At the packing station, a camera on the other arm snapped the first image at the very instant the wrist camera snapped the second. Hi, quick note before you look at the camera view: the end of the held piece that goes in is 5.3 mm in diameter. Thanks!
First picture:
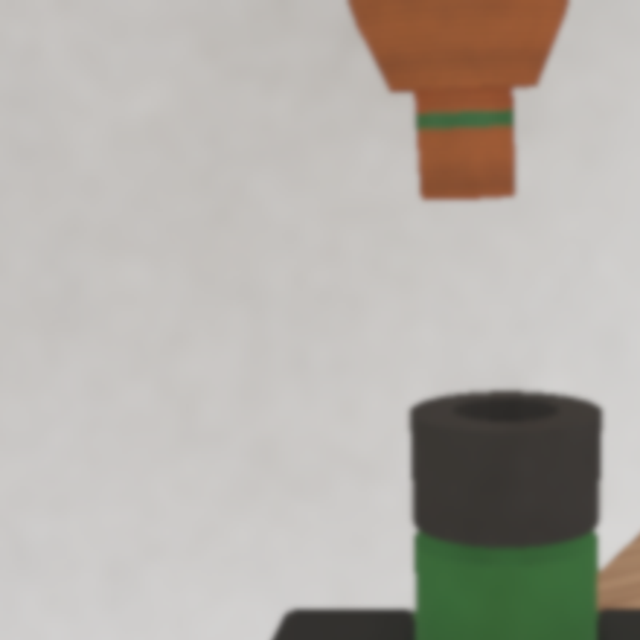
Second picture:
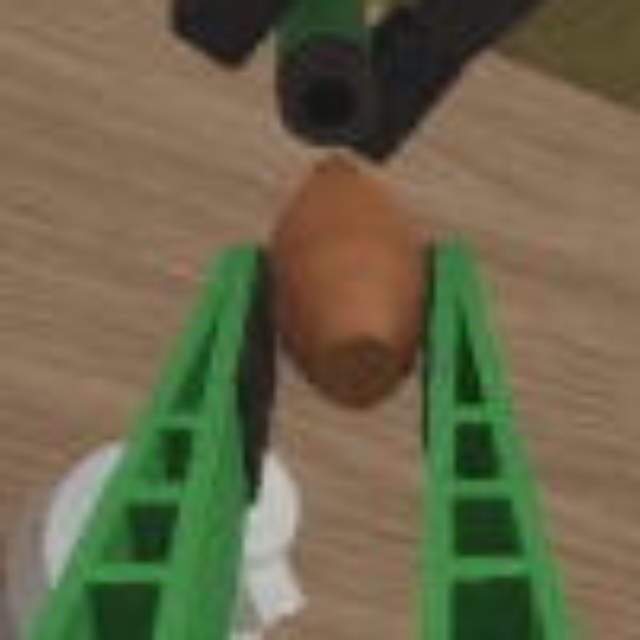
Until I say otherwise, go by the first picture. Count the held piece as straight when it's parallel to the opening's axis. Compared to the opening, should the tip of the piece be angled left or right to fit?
Left.
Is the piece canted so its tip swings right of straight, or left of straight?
Right
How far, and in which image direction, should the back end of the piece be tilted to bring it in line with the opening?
2° to the right
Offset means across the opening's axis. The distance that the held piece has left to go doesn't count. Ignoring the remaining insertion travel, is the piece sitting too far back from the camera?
Yes.
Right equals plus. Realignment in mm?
2.0 mm
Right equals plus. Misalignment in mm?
-2.0 mm
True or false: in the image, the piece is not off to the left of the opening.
False
